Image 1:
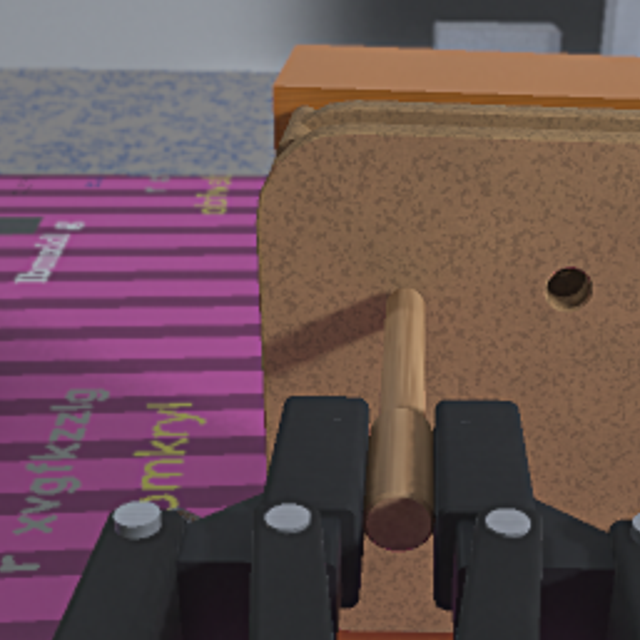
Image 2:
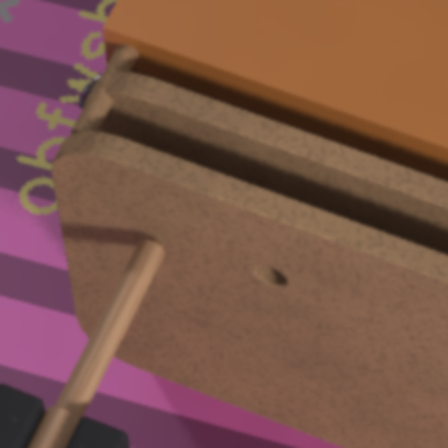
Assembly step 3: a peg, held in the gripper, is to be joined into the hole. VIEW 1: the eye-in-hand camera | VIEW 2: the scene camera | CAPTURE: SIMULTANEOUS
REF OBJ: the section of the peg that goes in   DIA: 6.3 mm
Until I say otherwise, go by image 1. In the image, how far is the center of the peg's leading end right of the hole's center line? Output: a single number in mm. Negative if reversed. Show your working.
Tip at [405, 303], hole at [568, 289]
Gap along the axis ≈ 1.1 mm
Pushed straight in, it lands at [405, 300]
Its miss has a component of 163.0 px left
Scale that way ≈ 6.04 px/mm
Offset = 163.0 / 6.04 = 27.0 mm
Final answer: -27.0

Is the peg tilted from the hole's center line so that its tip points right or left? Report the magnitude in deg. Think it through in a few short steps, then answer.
Tip at [405, 303]
50 mm back along its center line: [400, 459]
If it were straight, that would be at [400, 459]
The difference has a component of 0.0 px right
At about 8.02 px/mm, that's 0.0 / 8.02 = 0.0 mm
Its back end leans asin(0.0 / 50) = 0° that way
Final answer: 0°
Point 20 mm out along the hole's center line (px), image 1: [584, 340]
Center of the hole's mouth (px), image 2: [270, 276]
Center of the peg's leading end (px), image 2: [153, 244]
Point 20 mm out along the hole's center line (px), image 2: [233, 354]
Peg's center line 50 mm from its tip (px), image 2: [53, 441]
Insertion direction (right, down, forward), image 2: [0.39, -0.78, 0.49]
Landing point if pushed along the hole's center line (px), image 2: [156, 240]

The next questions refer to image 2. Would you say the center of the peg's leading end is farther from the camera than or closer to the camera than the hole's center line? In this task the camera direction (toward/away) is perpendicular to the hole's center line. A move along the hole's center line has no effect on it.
Farther
